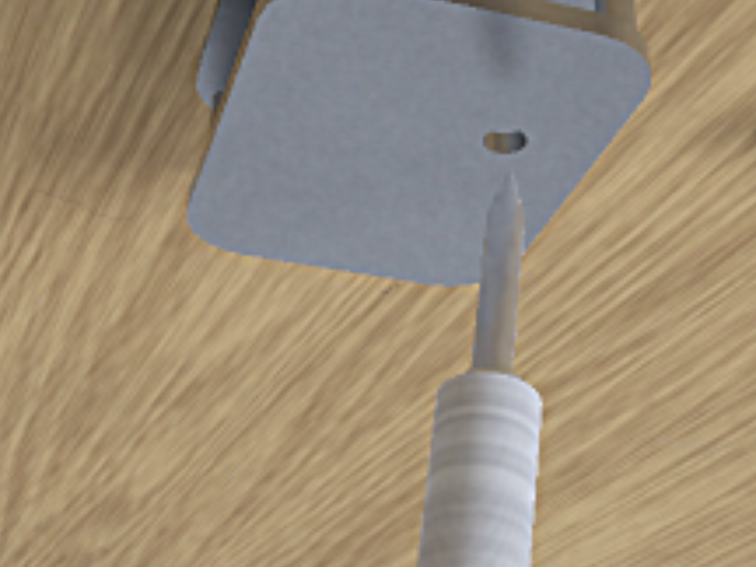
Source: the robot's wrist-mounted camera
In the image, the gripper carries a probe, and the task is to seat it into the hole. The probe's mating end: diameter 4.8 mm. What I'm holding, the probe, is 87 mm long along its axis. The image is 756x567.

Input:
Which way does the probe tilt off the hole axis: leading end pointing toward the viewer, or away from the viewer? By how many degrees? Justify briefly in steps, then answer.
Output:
If it were straight, the probe would be seen about 58° from end-on
It's seen about 51° from end-on
Its back end leans 58 - 51 = 7° toward the viewer, so its leading end points away from the viewer
=> 7° away
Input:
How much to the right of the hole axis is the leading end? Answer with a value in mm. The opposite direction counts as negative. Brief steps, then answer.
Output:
Leading end at x=510, y=171, hole at x=505, y=141
Gap along the axis ≈ 6.5 mm
Pushed straight in, it lands at x=509, y=126
Its miss has a component of 4.6 px to the right
Scale that way ≈ 7.97 px/mm
Offset = 4.6 / 7.97 = 0.6 mm
=> 0.6
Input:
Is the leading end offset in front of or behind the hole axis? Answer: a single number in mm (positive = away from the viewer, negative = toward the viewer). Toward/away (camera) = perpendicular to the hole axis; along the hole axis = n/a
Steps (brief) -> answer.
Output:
Leading end at x=510, y=171, hole at x=505, y=141
Gap along the axis ≈ 6.5 mm
Pushed straight in, it lands at x=509, y=126
Its miss has a component of 14.2 px toward the viewer
Scale that way ≈ 4.43 px/mm
Offset = 14.2 / 4.43 = 3.2 mm
=> -3.2
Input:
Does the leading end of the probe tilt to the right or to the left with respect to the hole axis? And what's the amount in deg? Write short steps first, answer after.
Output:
Leading end at x=510, y=171
50 mm back along its center line: x=476, y=534
If it were straight, that would be at x=515, y=558
The difference has a component of 38.1 px to the left
At about 9.13 px/mm, that's 38.1 / 9.13 = 4.2 mm
Its back end leans asin(4.2 / 50) = 5° that way, so its leading end points to the right
=> 5° right
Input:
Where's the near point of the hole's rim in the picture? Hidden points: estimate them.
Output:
x=504, y=128
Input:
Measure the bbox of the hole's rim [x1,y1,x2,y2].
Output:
[482, 128, 527, 153]
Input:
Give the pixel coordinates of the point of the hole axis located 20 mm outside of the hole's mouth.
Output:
x=506, y=281
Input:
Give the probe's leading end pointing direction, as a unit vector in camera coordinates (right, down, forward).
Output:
[0.09, -0.87, 0.49]
